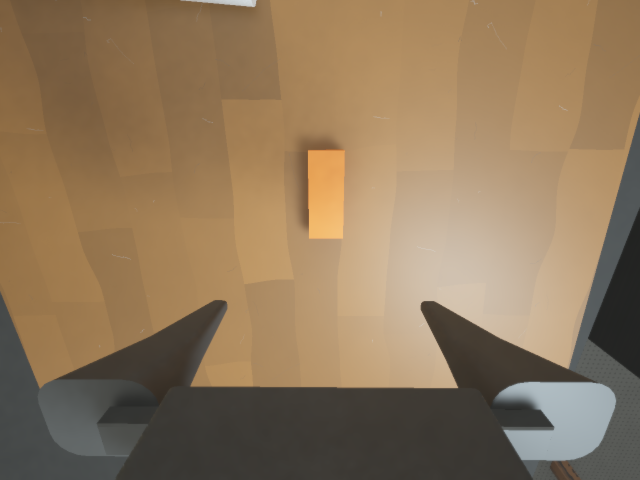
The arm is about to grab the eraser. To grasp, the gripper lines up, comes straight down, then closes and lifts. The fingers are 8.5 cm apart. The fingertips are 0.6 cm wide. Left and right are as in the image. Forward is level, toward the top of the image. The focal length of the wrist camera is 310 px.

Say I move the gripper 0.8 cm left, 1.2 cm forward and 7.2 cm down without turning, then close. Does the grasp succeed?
Yes
